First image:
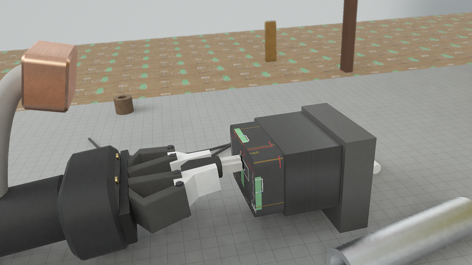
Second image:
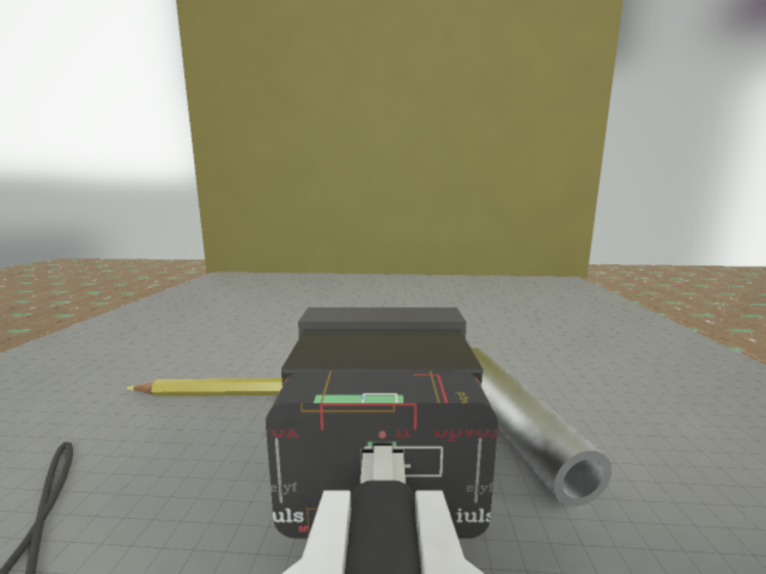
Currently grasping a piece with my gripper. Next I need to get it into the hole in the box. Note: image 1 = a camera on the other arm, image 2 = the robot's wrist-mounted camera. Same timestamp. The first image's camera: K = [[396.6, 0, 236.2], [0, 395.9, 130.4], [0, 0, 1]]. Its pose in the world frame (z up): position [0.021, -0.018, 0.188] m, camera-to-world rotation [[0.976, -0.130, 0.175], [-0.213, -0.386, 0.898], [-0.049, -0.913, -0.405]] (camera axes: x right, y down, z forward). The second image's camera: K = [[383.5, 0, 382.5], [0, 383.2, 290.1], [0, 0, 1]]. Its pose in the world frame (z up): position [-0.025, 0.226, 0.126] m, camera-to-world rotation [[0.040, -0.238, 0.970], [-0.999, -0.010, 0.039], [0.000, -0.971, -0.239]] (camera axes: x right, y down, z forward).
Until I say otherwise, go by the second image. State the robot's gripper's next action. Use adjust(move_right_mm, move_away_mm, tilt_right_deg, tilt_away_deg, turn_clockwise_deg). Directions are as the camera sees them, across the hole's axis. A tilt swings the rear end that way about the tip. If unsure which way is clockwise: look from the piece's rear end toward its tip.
adjust(-0.2, 0.0, 0, 0, 0)
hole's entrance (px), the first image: [241, 162]
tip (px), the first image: [240, 162]
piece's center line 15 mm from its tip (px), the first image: [220, 166]
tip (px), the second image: [383, 462]
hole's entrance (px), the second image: [382, 459]
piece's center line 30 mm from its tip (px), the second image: [383, 556]
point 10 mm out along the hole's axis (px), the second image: [382, 484]
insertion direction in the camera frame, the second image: [0.00, -0.24, 0.97]
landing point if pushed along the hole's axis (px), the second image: [383, 459]
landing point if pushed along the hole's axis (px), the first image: [241, 162]

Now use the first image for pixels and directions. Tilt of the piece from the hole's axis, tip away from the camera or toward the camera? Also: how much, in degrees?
0°
